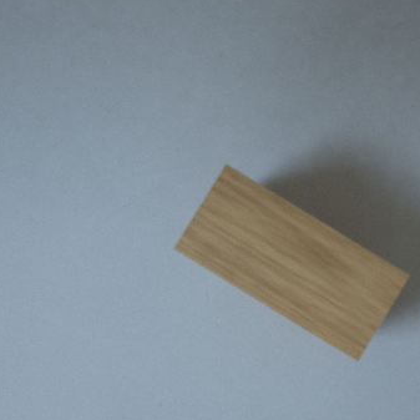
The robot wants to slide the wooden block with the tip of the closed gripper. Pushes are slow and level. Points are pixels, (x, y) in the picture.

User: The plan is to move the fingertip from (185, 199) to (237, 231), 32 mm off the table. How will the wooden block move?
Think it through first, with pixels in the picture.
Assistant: In the picture, it goes mostly right.
The center of mass is at (291, 264).
The push's line passes through the center of mass.
Pushing right, through the center of mass, slides it with almost no turn.
Answer: It slides along with almost no turn.
